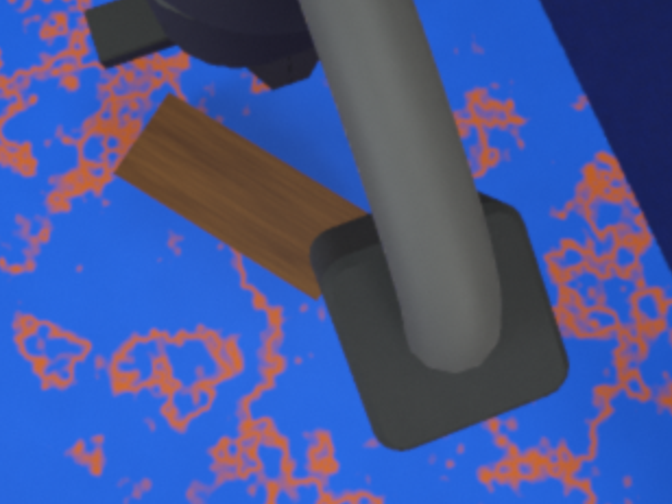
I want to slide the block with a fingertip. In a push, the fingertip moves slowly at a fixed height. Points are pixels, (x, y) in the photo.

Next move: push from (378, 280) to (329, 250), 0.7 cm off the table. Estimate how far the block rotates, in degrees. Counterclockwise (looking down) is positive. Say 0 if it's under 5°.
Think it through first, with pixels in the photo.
In the photo, it goes mostly left.
The center of mass is at (243, 197).
The push's line passes through the center of mass.
Pushing left, through the center of mass, slides it with almost no turn.
Answer: 0
